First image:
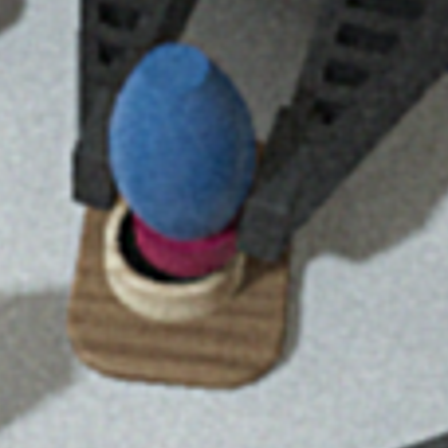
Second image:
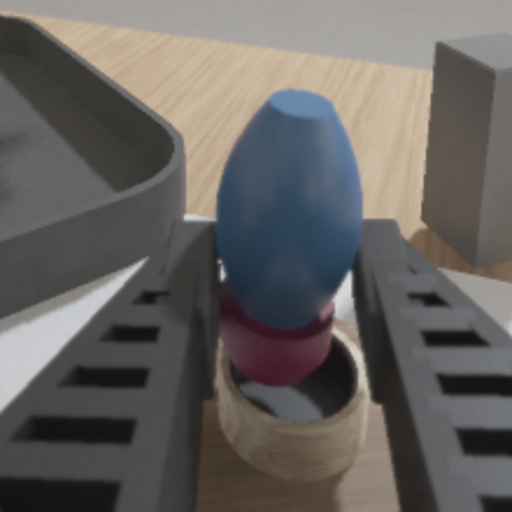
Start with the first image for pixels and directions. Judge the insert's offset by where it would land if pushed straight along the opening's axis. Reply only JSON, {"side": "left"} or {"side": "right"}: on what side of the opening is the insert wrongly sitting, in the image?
{"side": "right"}

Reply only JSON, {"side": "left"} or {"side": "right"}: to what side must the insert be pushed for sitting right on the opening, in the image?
{"side": "left"}

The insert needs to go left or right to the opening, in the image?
Left

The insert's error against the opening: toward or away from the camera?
Toward

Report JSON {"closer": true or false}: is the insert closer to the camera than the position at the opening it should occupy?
{"closer": true}

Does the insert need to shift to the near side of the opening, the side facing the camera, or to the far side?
far

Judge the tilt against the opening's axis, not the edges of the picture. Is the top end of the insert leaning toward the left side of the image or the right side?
Left side

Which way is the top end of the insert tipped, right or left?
It's tipped left.

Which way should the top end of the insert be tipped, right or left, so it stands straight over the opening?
It should be tipped right.
